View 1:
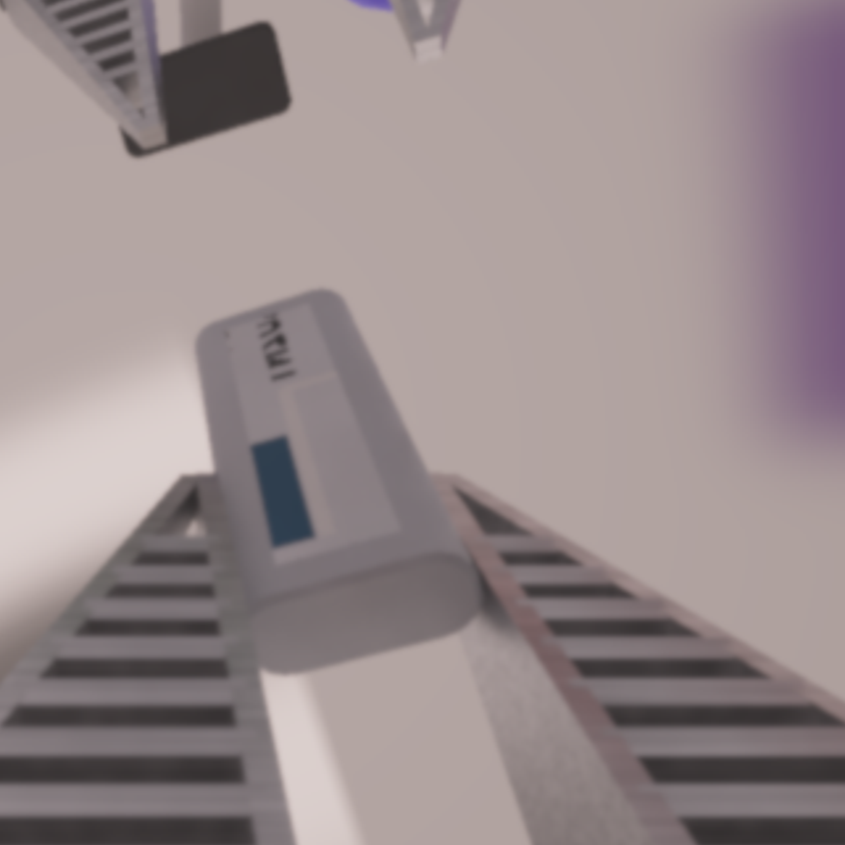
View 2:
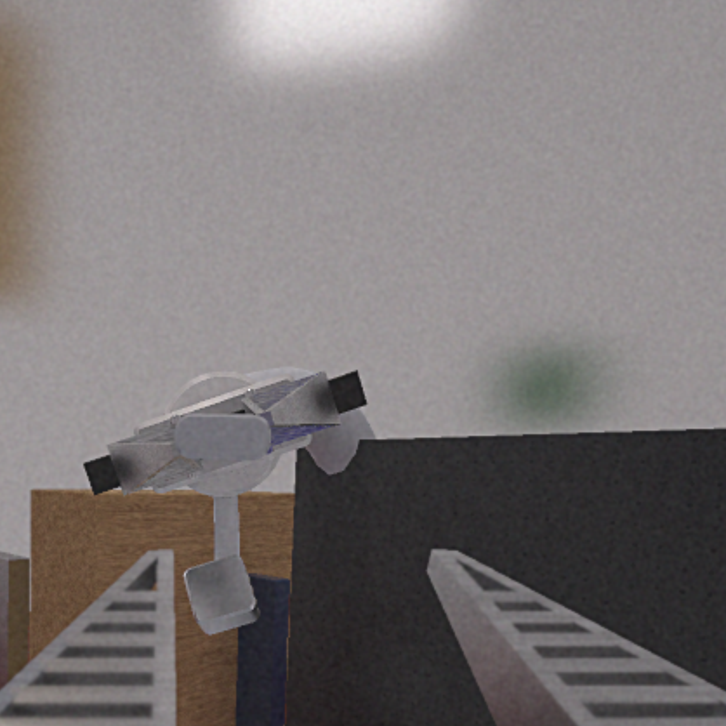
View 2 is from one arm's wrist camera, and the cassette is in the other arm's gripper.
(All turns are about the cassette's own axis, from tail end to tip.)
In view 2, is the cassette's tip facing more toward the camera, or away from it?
Toward
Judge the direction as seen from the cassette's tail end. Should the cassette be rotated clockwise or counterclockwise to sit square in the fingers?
Clockwise
